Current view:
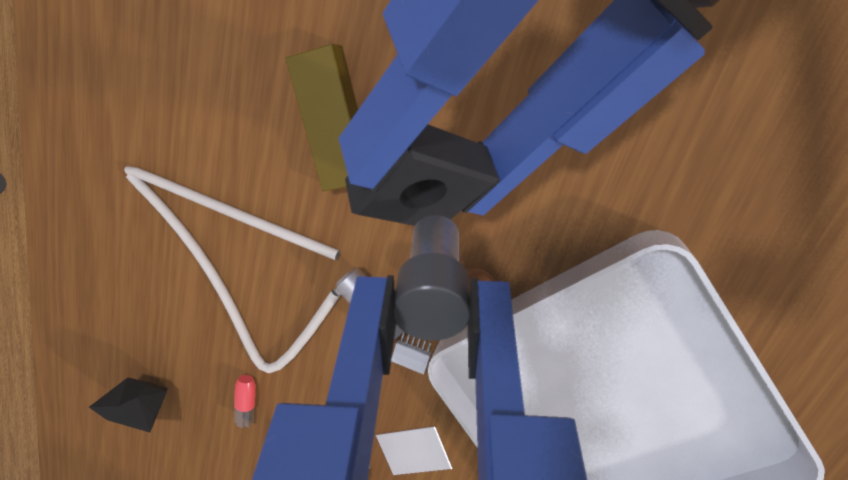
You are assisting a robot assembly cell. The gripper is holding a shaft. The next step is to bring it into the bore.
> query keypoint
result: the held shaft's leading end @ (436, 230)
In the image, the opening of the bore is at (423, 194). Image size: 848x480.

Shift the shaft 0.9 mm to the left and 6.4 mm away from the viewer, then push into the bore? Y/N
No. That move goes the wrong way. Swing the shaft's back end 12° to the right and 27° away from the viewer, pivoting on its tip. Move the shaft 0.9 mm to the left and 6.4 mm toward the viewer. Then push it straight in.
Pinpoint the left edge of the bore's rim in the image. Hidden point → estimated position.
(400, 201)
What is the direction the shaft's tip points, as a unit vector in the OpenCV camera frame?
[0.06, -0.62, 0.78]
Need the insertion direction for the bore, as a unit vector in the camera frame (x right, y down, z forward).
[-0.23, -0.86, 0.45]
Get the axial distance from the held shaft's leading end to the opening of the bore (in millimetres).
14.1 mm
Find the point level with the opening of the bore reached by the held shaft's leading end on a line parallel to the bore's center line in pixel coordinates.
(427, 201)
